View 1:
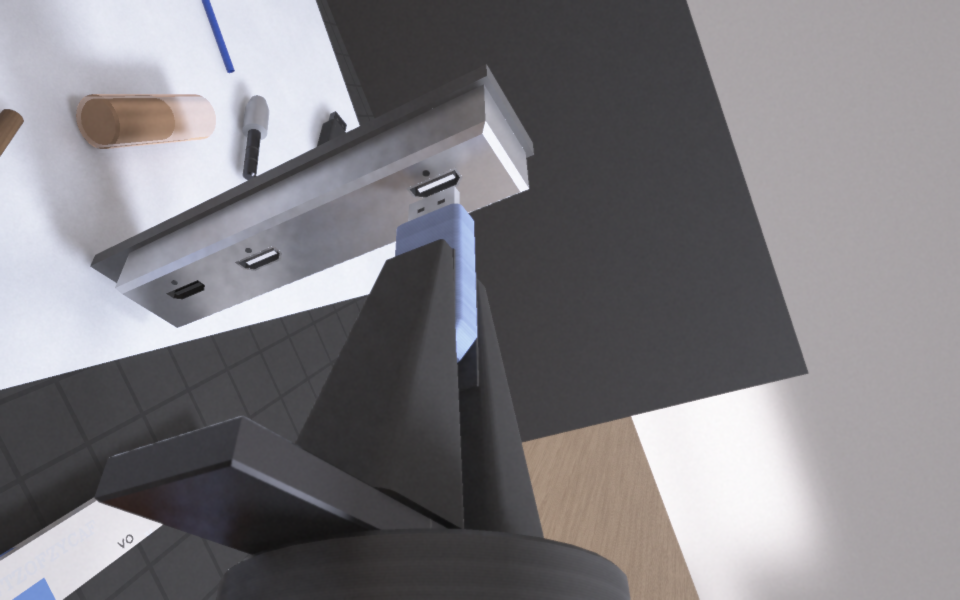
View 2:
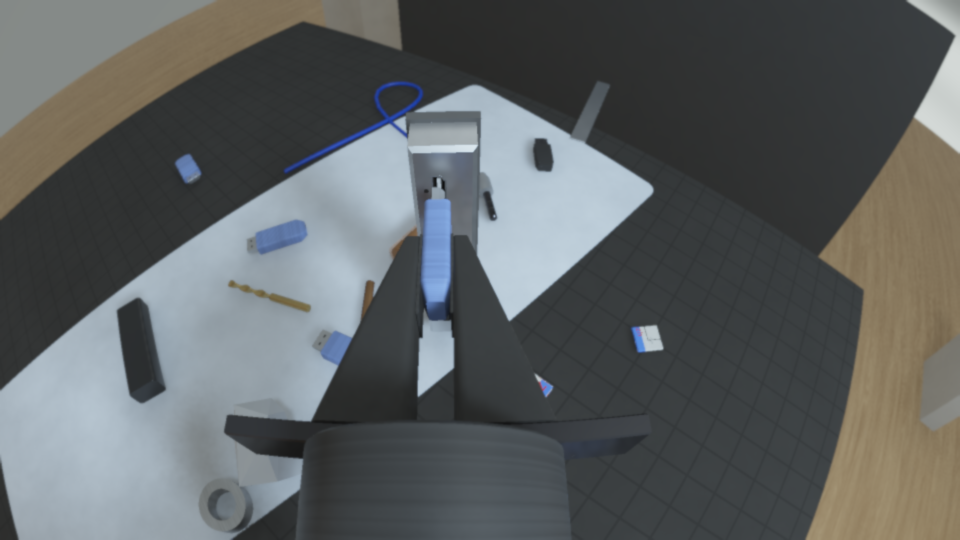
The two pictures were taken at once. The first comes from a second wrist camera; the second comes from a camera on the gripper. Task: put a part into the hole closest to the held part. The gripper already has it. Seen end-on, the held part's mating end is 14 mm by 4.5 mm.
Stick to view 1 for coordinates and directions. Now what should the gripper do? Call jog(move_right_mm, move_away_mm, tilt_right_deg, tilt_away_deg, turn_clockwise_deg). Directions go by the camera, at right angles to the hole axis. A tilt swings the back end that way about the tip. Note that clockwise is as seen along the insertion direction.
jog(0.0, 0.0, 0, 0, 0)
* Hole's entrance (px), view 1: [436, 185]
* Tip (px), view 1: [435, 200]
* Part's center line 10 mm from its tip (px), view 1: [435, 227]
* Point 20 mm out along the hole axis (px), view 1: [434, 239]
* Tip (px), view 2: [438, 200]
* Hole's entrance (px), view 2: [439, 190]
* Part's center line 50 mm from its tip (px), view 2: [436, 309]
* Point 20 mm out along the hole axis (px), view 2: [438, 227]
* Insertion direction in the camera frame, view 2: [-0.02, -0.80, 0.60]
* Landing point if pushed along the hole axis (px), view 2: [439, 190]
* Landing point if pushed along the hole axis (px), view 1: [436, 185]
